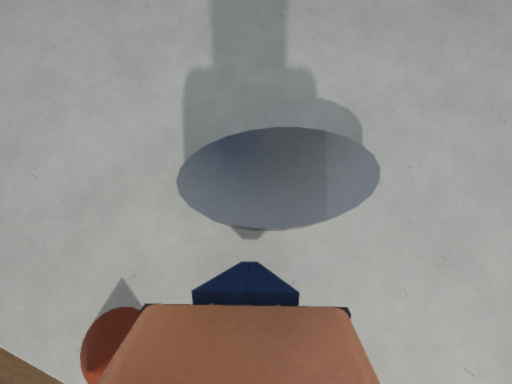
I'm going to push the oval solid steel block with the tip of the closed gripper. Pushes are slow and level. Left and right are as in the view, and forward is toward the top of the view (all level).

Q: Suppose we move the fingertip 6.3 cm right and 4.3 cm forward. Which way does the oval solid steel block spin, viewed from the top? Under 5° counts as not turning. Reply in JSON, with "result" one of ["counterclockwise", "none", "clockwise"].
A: {"result": "counterclockwise"}

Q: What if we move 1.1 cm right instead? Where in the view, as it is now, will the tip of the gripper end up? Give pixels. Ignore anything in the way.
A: [264, 265]
